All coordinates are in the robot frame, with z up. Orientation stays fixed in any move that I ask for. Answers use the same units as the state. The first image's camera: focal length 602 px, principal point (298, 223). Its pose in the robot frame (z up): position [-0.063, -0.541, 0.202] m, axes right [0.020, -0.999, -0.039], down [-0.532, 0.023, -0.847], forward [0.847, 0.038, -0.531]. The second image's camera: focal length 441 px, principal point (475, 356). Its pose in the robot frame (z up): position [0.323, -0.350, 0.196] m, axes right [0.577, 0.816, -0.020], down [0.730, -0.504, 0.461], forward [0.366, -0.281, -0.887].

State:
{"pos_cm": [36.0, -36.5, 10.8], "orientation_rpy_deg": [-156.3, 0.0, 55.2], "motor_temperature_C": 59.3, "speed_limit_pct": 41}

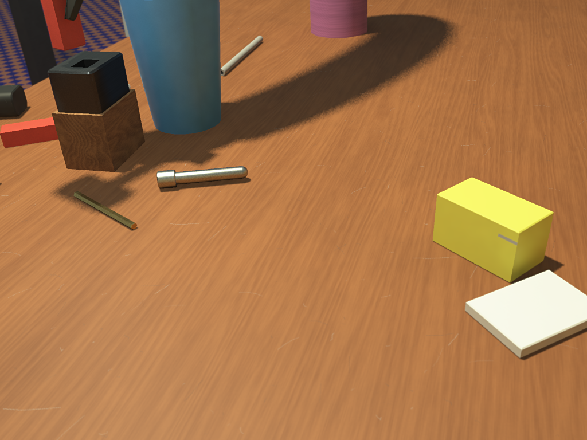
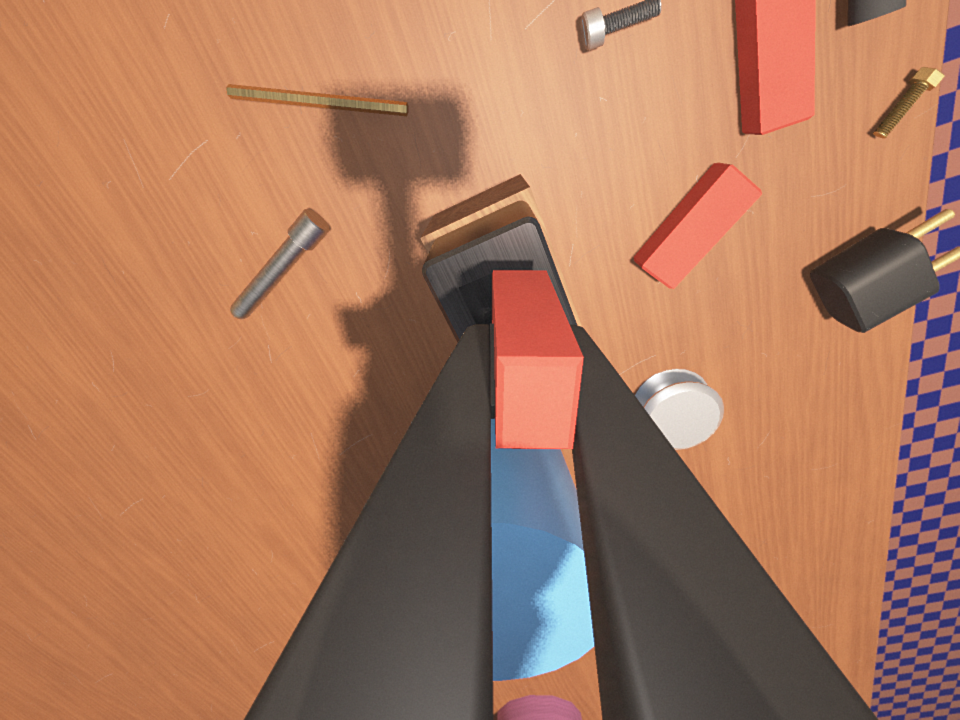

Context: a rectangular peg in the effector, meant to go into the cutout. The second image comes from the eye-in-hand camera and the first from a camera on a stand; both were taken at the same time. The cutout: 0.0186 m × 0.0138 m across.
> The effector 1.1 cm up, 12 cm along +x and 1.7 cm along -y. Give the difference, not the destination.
[12.0, -1.7, 1.1]
